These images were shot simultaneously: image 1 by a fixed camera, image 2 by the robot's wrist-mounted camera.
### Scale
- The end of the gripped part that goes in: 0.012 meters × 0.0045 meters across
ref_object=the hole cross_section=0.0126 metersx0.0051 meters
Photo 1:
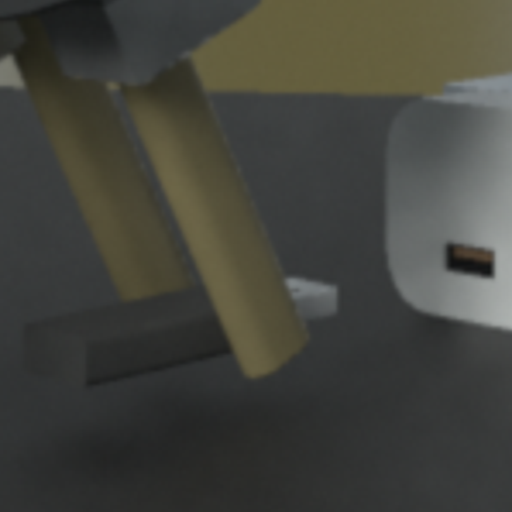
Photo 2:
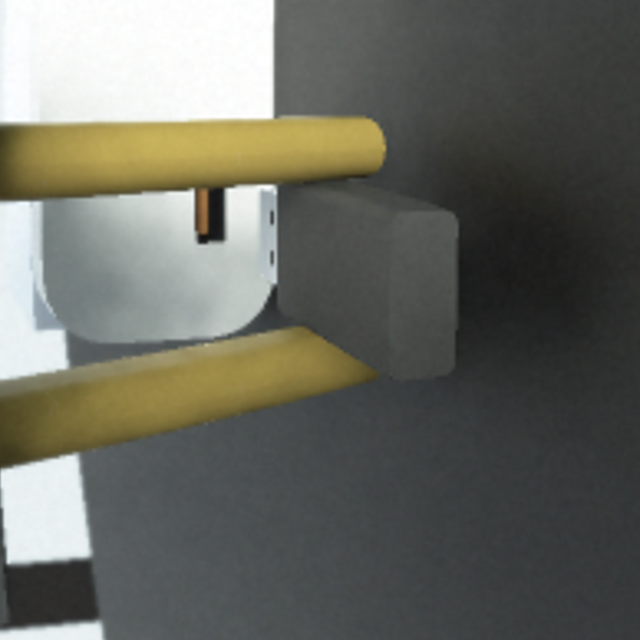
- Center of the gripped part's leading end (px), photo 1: [314, 296]
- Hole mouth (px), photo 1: [469, 260]
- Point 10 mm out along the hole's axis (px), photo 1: [426, 271]
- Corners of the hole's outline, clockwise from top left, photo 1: [445, 241], [495, 250], [495, 279], [445, 270]
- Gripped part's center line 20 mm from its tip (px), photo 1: [209, 319]
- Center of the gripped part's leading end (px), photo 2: [274, 231]
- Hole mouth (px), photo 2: [210, 203]
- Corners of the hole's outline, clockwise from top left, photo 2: [194, 164], [225, 164], [226, 242], [195, 243]
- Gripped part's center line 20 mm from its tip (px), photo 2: [327, 254]
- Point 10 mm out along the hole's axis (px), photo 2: [227, 209]
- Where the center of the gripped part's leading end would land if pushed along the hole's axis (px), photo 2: [210, 209]
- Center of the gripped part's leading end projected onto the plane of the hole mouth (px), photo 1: [466, 259]

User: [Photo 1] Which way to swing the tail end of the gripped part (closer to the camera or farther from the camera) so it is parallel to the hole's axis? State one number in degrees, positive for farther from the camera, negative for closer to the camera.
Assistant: -2

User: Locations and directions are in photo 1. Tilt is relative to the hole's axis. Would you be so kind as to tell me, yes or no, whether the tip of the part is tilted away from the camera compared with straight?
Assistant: No

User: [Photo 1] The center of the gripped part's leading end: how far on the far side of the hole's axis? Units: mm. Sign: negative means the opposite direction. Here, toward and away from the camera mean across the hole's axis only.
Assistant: 1

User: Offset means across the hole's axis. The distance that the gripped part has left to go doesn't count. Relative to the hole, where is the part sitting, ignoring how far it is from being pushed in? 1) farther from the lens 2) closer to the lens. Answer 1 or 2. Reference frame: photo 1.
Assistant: 1
